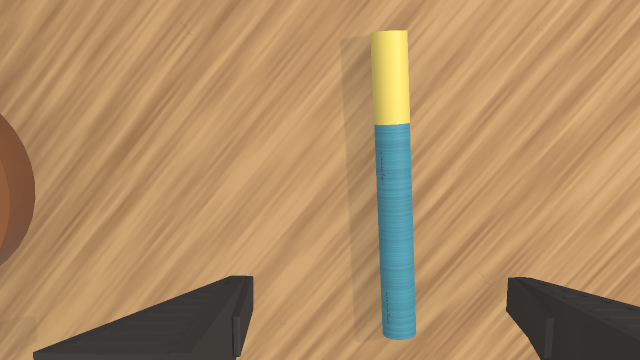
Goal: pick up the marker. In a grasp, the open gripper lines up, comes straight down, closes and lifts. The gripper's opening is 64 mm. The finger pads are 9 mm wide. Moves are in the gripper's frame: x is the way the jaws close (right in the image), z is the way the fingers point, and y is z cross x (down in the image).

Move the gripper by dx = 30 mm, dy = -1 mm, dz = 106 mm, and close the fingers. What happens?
The fingers miss it, and close on air.

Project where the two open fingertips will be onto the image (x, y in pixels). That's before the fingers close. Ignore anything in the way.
(350, 203) and (500, 204)
